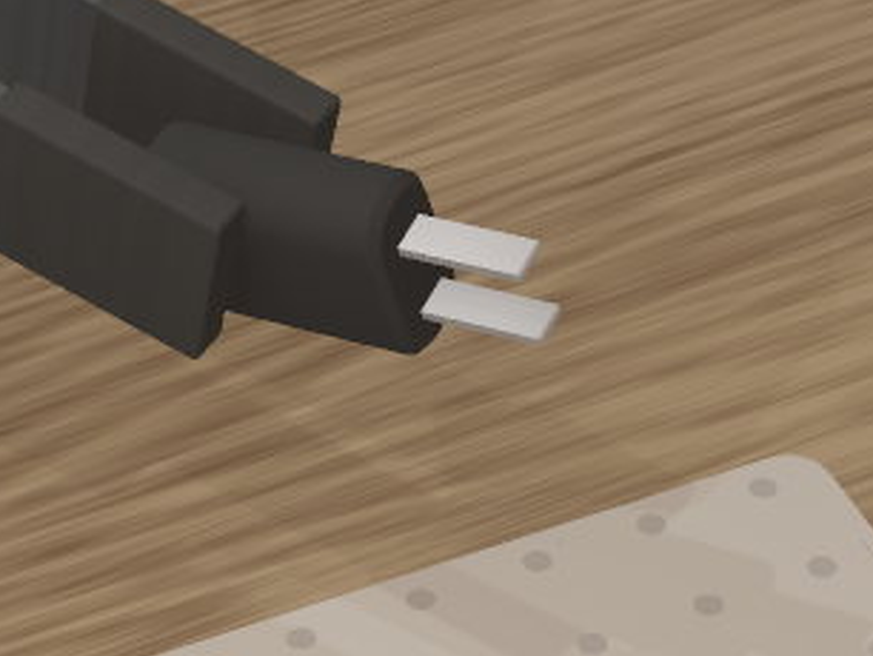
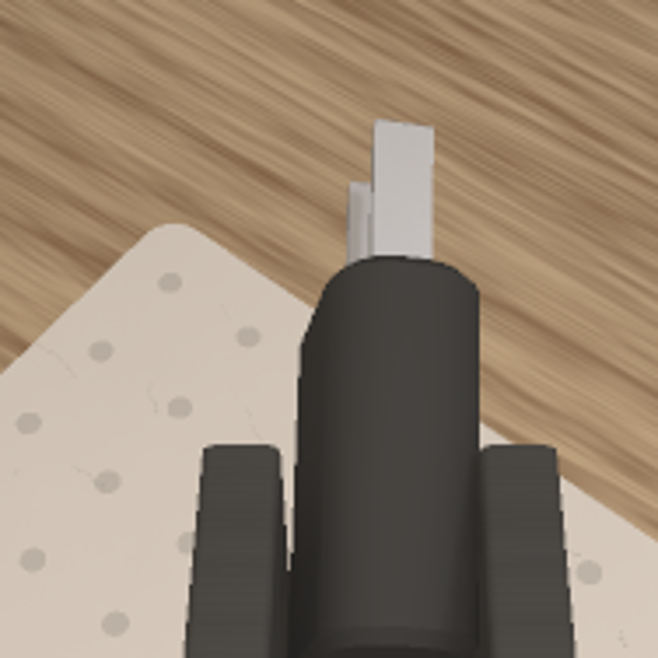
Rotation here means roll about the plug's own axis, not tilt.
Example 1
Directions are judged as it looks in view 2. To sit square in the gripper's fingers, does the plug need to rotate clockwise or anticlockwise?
anticlockwise
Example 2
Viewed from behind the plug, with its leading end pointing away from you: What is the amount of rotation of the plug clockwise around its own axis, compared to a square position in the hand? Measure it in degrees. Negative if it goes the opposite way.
13
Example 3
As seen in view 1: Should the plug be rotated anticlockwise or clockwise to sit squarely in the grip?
clockwise
